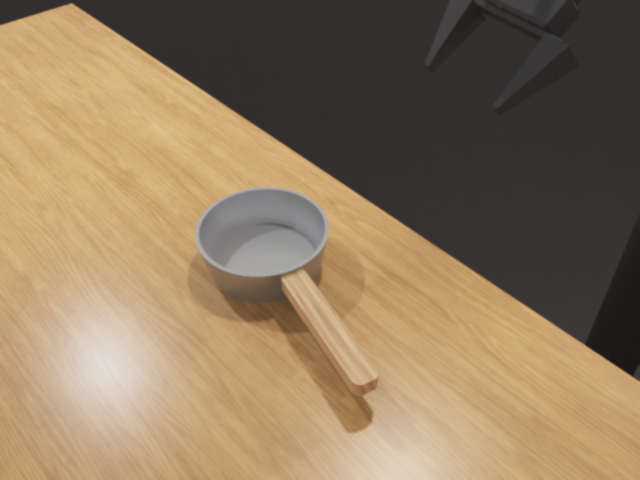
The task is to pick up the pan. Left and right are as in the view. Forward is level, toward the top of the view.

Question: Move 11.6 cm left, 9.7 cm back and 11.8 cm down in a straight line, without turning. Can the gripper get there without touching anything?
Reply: No.
